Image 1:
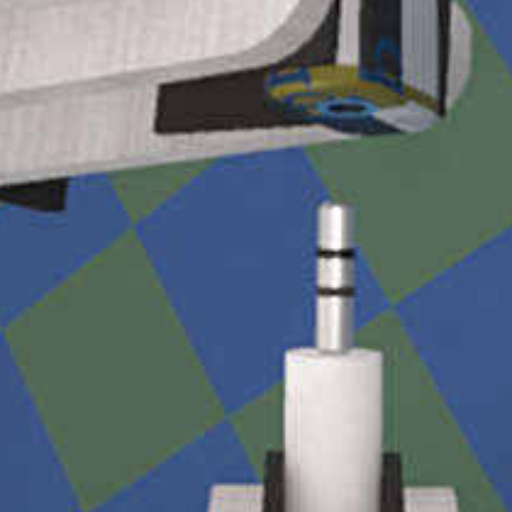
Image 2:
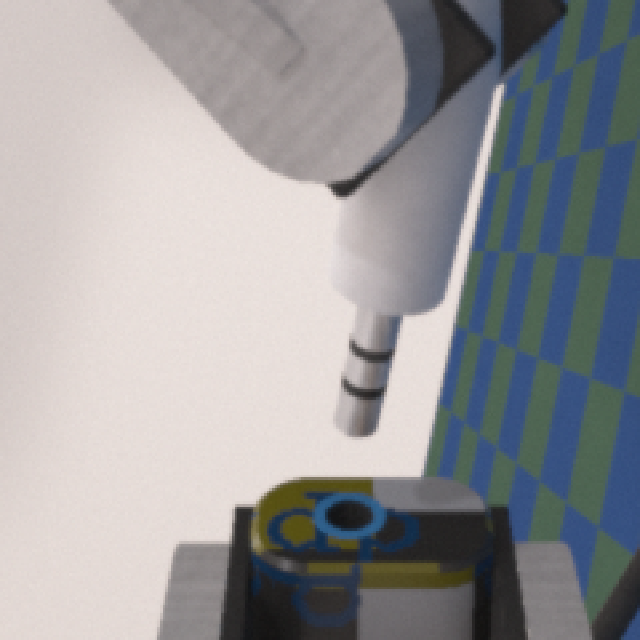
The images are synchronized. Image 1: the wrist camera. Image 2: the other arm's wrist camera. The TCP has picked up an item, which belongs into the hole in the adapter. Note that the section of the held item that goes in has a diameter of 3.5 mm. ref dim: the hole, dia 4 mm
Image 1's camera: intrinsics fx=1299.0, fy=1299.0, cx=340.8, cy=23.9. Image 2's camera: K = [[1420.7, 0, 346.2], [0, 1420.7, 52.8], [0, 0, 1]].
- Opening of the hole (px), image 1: (347, 108)
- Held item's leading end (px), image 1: (336, 203)
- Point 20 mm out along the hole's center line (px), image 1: (344, 319)
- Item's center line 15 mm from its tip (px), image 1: (334, 364)
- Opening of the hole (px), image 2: (349, 515)
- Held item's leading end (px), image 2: (354, 427)
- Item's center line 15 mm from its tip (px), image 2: (389, 268)
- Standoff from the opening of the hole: 9.1 mm
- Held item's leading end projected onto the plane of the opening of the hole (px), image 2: (354, 525)
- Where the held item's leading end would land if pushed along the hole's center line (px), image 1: (338, 110)
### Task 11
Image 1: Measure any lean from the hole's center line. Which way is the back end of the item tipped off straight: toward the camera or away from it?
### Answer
The back end is tipped away from the camera.
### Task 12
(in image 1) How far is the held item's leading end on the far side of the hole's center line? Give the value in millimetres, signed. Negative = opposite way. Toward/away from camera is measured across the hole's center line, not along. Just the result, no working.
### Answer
1.0
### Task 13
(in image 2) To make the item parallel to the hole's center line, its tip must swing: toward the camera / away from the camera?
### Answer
Toward
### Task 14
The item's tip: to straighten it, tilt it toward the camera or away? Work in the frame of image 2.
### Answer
Toward, by 6°.
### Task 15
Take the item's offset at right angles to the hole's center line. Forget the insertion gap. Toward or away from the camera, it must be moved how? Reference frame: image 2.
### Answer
Away from the camera
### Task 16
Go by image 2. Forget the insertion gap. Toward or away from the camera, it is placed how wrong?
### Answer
Too much toward the camera
